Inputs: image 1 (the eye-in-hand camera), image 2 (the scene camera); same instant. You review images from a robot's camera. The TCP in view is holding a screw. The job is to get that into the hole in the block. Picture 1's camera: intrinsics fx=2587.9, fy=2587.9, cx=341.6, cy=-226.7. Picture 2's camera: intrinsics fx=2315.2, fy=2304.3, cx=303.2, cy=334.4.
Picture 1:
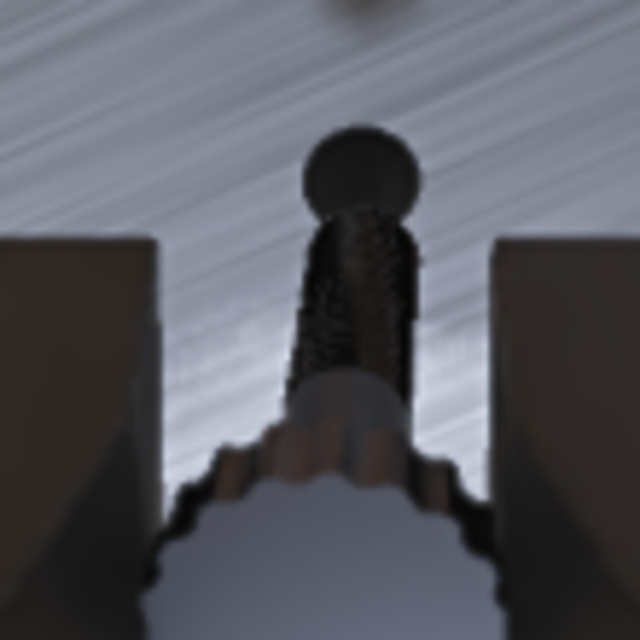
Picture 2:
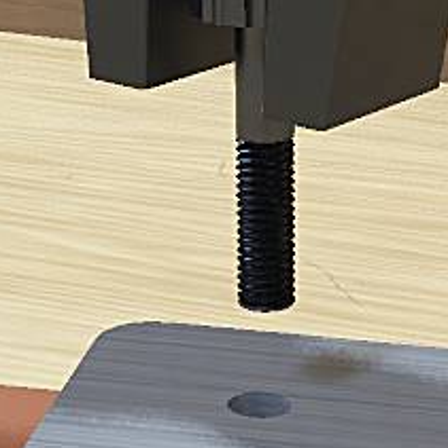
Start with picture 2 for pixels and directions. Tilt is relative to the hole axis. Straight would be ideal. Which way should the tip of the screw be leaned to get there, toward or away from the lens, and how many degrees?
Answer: Away from the lens, 2°
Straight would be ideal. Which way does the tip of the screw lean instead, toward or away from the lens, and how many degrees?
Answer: Toward the lens, 2°
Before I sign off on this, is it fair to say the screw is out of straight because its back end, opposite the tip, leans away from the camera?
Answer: Yes
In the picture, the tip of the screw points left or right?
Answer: right
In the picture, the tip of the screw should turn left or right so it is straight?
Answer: left
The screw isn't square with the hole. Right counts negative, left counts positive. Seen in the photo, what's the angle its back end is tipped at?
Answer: 2°
